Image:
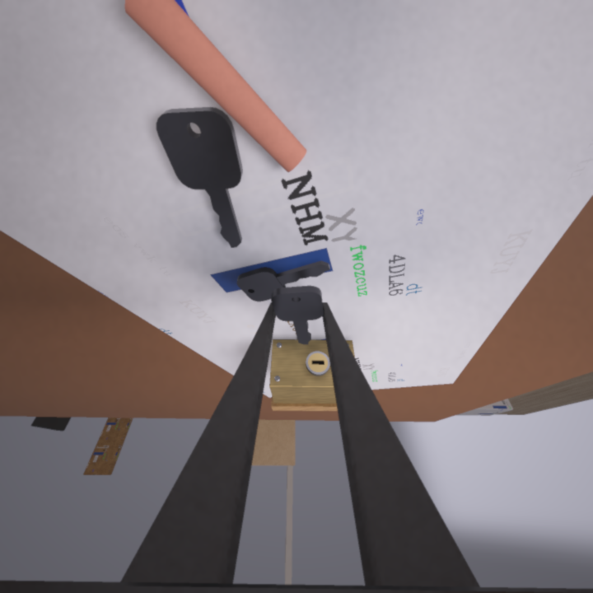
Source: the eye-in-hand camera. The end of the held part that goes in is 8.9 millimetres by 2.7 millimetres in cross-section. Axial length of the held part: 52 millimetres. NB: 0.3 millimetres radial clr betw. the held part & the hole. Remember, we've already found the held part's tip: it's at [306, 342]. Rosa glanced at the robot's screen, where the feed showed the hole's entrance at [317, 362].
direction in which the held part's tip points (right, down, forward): [0.13, 0.60, 0.79]
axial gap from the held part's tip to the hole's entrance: 36.0 mm
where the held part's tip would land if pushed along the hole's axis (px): [304, 364]

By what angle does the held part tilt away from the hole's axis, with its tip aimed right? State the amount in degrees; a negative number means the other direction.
+8

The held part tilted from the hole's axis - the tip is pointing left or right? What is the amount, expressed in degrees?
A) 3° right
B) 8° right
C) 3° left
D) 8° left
B

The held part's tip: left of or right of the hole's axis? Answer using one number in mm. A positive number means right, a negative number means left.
-9.9

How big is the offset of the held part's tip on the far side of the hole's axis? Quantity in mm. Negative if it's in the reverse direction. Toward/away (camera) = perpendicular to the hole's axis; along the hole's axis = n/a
-3.1

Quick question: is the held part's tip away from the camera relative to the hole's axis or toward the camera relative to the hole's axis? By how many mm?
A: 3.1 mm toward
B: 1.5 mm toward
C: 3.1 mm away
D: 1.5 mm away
A
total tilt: 8°
